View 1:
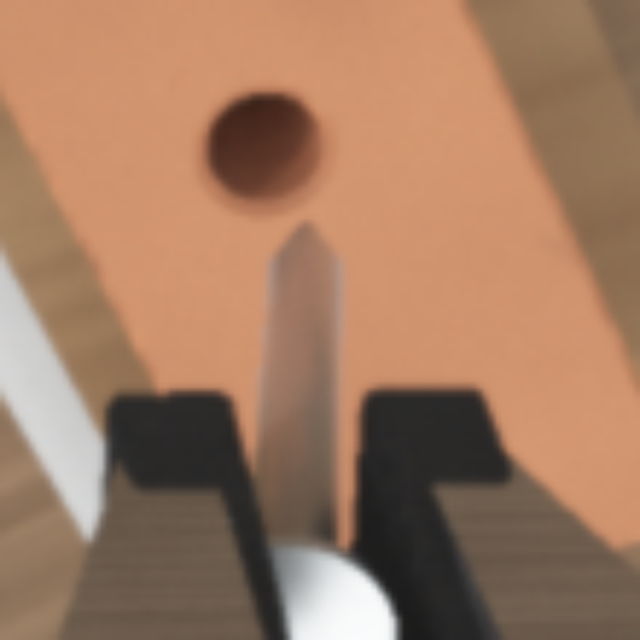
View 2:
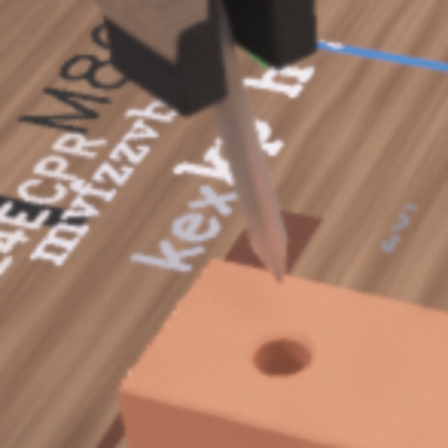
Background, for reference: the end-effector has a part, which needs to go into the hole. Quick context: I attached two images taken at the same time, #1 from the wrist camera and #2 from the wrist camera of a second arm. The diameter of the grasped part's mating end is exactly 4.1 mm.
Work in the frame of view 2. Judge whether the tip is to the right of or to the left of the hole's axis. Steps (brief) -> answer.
Tip at [280, 281], hole at [281, 353]
Gap along the axis ≈ 10.1 mm
Pushed straight in, it lands at [287, 349]
Its miss has a component of 6.7 px right
Scale that way ≈ 8.39 px/mm
Offset = 6.7 / 8.39 = 0.8 mm
Final answer: Right
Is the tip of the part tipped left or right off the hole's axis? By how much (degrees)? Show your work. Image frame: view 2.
Tip at [280, 281]
20 mm back along its center line: [241, 144]
If it were straight, that would be at [265, 130]
The difference has a component of 24.7 px left
At about 9.5 px/mm, that's 24.7 / 9.5 = 2.6 mm
Its tail end leans asin(2.6 / 20) = 7° that way, so its tip points right
Final answer: Right, 7 degrees
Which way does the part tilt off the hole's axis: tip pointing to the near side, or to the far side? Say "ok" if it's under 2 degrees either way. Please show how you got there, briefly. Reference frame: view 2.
If it were straight, the part would be seen about 52° from end-on
It's seen about 47° from end-on
Its tail end leans 52 - 47 = 5° to the near side, so its tip points to the far side
Final answer: Far side
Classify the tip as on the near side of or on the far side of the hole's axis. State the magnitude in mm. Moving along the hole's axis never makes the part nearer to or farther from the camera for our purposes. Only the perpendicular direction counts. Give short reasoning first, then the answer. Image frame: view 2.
View 2: tip at [280, 281], hole at [281, 353]
View 1: tip at [307, 225], hole at [265, 151]
Let g be the gap along the axis, d the offset away from view 2's camera, and s the offset to the right in view 2
s ≈ 0.8 mm
In view 2 it looks 8.0 mm out along the axis: 0.76 g + 0.65 d = 8.0
In view 1 it looks 4.5 mm out along the axis: 0.42 g - 0.54 d + 0.73 s = 4.5
Solving: g = 10.0 mm, d = 0.6 mm
Final answer: Far side, 0.6 mm
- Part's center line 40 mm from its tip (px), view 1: [290, 617]
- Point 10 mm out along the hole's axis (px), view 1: [289, 226]
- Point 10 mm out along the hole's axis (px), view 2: [274, 286]
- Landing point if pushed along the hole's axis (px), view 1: [283, 151]
